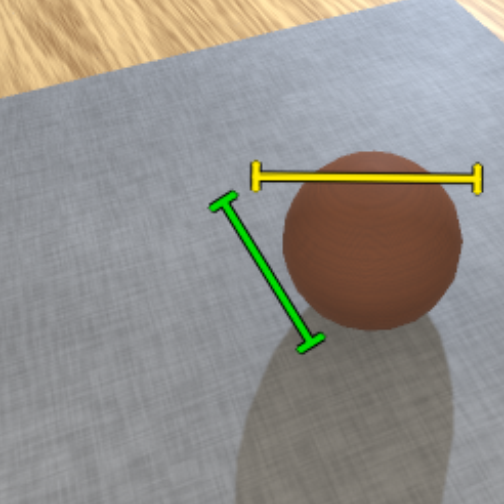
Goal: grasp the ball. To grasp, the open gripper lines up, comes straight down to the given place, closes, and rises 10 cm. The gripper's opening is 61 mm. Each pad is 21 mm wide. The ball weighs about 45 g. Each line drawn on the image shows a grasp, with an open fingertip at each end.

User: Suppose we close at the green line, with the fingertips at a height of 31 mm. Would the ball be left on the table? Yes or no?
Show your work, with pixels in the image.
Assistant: Open fingertips: (223, 201) and (310, 343)
Way in: clear.
The fingers overlap it by 7 mm from their tips.
They only catch its edge, so the first finger pushes it aside.
Answer: Yes
